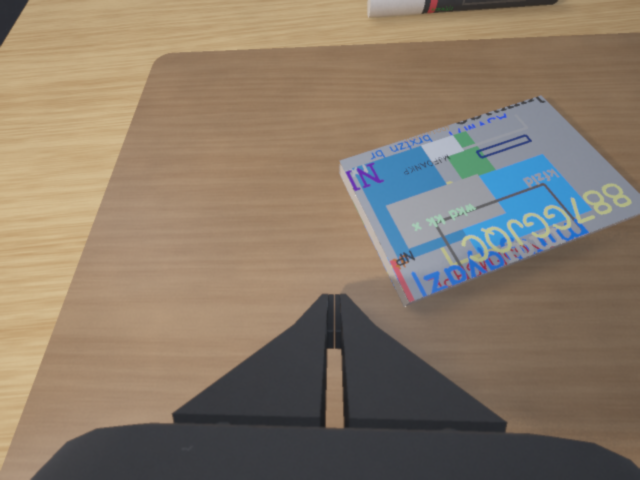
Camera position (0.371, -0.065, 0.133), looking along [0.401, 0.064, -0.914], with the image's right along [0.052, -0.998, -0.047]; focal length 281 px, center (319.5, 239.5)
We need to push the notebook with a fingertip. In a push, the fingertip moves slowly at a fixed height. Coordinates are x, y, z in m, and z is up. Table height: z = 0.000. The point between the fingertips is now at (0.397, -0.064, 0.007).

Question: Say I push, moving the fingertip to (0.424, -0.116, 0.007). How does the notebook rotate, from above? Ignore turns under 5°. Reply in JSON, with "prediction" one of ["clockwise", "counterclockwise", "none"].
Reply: {"prediction": "counterclockwise"}

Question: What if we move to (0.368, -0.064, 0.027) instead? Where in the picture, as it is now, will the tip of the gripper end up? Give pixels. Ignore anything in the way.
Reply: (331, 373)

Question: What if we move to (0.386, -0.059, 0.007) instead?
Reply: (323, 325)

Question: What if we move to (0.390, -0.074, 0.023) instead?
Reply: (361, 310)
